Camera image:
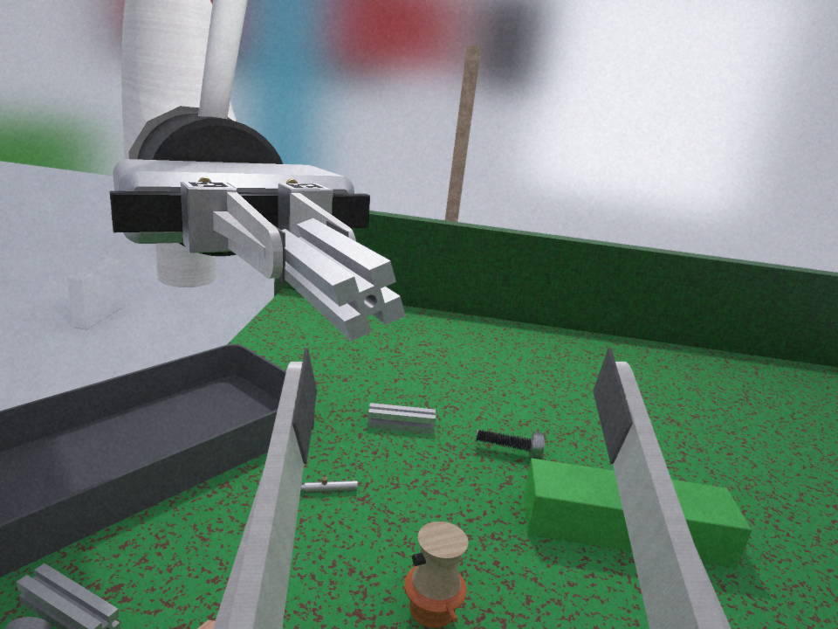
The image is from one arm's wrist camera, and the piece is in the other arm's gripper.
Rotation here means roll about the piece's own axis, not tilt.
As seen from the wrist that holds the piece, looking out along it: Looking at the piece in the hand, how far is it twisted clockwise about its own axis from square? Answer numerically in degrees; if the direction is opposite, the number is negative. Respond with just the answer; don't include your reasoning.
20
